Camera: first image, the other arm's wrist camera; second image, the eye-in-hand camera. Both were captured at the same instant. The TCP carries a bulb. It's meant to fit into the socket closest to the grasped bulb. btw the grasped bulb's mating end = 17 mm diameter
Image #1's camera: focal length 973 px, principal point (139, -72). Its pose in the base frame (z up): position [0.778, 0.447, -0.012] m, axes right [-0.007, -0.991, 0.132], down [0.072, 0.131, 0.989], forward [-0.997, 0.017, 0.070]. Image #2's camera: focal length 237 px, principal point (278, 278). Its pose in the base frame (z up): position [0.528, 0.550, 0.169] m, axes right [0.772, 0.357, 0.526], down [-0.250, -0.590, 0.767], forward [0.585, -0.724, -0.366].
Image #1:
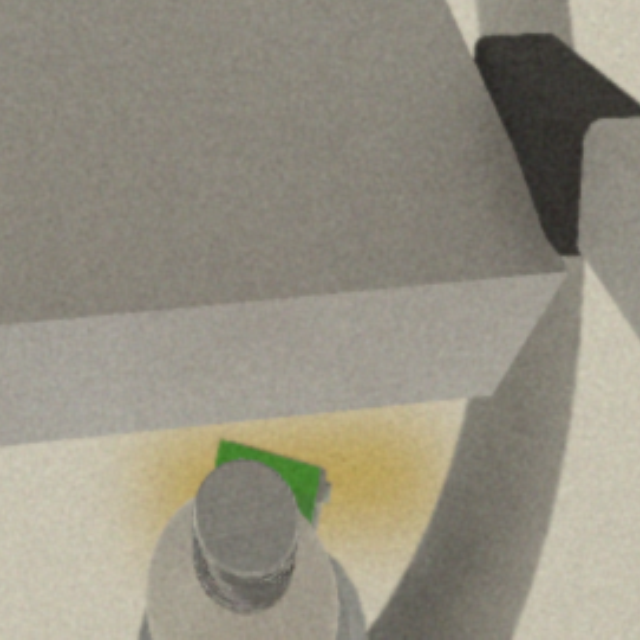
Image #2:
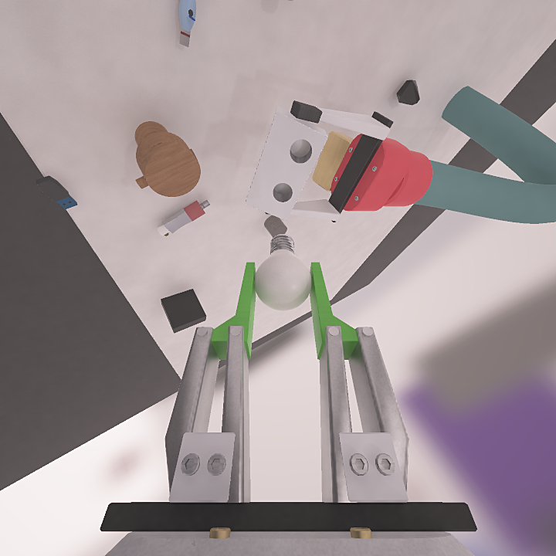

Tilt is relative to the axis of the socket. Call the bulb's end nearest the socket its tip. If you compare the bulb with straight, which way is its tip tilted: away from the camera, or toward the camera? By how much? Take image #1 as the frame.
Away from the camera, 2 degrees
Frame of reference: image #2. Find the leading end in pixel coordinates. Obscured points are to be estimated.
(282, 243)
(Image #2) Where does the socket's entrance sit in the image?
(282, 192)
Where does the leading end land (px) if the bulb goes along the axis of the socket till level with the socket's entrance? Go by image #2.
(284, 201)
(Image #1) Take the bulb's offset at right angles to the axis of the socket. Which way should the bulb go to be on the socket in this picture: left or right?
left
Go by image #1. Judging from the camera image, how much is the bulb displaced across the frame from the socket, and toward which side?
8 mm toward the right
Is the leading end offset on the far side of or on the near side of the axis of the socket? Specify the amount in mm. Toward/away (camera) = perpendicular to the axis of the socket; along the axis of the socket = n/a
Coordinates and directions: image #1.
near side, 1 mm
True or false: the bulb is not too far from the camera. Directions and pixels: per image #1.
True
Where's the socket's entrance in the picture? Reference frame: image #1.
(229, 280)
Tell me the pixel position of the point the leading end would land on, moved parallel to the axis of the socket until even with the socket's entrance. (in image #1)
(296, 311)
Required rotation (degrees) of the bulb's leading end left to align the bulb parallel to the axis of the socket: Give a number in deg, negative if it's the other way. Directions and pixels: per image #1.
-4
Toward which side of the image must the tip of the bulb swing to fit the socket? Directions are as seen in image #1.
Right
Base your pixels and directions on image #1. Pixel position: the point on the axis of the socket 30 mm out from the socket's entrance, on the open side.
(213, 392)
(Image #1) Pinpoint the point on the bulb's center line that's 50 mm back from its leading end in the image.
(239, 617)
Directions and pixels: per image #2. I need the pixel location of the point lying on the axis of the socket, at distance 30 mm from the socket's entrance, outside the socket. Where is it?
(281, 208)
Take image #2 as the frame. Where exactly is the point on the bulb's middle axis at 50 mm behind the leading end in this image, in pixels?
(283, 298)
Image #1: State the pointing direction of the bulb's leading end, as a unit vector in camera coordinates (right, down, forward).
[-0.05, -0.77, -0.64]
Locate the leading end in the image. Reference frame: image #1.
(246, 514)
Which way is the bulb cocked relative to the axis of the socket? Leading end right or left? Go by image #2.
left
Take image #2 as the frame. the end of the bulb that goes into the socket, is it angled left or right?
left
